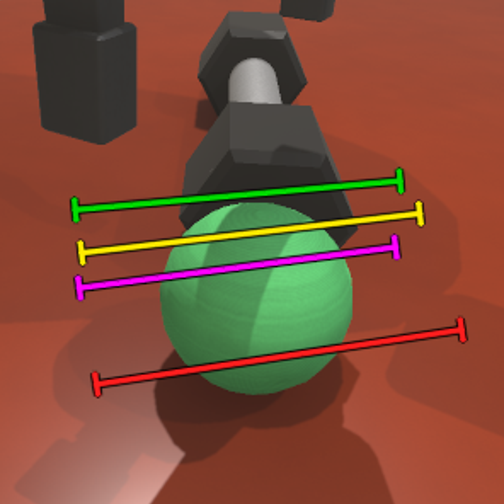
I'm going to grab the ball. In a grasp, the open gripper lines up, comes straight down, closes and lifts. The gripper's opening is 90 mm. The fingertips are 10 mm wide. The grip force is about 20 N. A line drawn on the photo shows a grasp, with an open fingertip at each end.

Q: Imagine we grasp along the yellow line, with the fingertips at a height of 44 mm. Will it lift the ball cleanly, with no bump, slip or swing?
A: No
